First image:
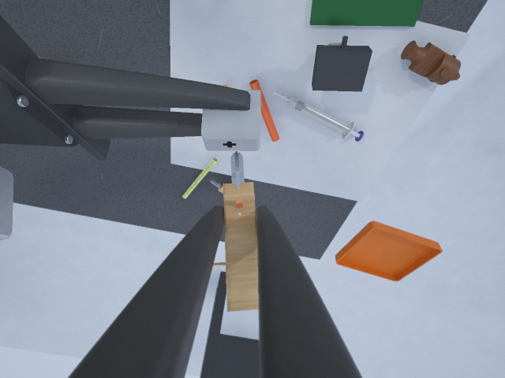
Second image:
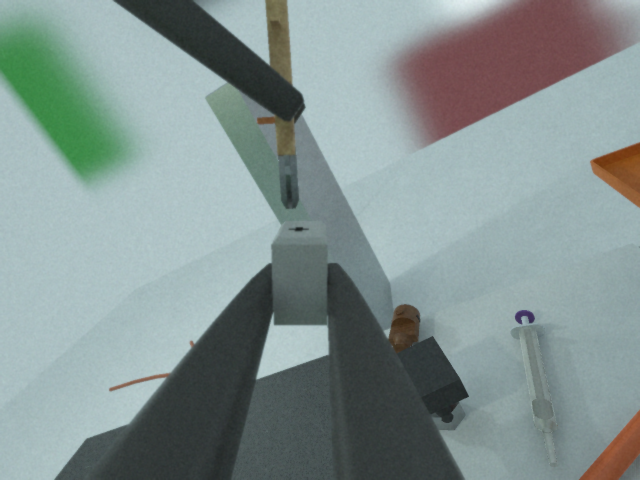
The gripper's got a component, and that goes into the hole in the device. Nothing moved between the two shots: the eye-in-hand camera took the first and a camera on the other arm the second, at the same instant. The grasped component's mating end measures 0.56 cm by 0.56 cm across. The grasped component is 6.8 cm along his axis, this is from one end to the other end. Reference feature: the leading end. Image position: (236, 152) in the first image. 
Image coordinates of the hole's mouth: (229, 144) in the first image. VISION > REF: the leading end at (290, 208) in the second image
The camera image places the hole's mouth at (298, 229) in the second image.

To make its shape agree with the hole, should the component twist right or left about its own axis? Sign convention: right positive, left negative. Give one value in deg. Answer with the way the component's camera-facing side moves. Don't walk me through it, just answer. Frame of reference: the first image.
+1

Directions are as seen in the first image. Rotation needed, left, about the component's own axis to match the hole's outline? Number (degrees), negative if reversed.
-1

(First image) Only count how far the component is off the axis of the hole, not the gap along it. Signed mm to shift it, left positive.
3 mm

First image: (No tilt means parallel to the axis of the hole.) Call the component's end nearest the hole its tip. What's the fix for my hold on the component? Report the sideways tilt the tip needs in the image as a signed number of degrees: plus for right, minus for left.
4°

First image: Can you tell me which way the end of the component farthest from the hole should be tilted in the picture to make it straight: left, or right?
Left

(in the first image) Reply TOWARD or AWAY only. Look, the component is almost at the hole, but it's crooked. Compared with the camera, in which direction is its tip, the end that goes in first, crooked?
AWAY

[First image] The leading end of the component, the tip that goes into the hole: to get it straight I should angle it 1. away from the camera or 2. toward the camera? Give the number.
2

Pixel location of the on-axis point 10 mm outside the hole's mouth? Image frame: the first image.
(229, 163)

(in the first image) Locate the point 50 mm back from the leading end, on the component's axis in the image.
(242, 261)

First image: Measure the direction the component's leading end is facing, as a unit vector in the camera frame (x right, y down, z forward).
[-0.07, -0.92, 0.38]

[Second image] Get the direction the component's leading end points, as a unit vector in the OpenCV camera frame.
[0.05, 0.98, 0.17]

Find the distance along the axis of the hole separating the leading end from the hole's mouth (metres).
0.006 m

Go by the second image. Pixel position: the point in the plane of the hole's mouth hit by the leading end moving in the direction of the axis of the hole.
(291, 226)

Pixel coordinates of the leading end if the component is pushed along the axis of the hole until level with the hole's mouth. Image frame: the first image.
(236, 141)
